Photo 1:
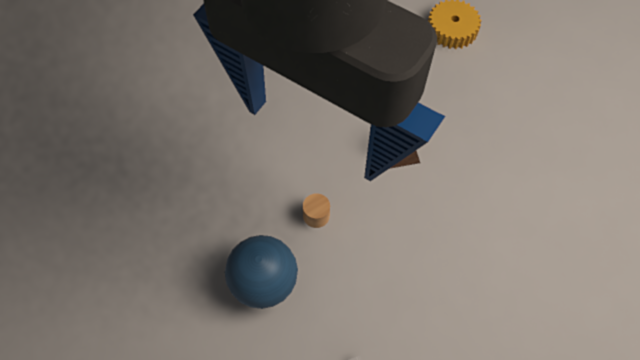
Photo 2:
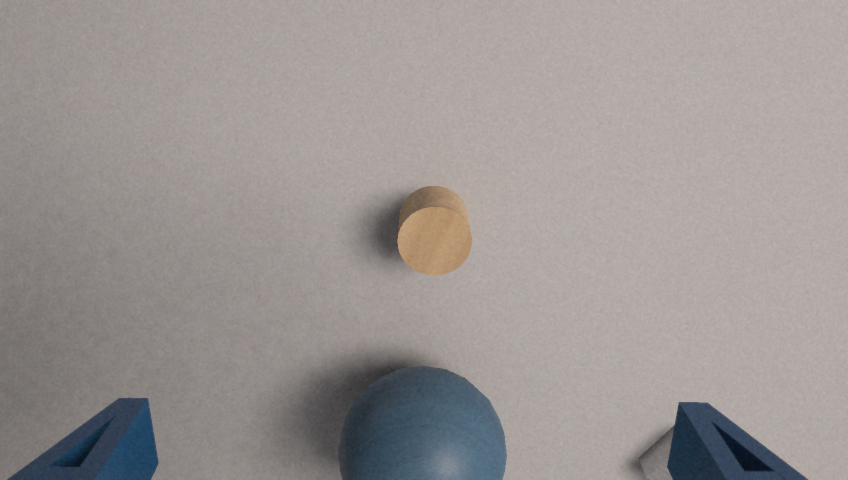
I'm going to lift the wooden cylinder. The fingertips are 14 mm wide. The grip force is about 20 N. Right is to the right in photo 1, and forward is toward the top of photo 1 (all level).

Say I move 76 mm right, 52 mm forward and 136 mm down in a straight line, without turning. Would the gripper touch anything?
Yes
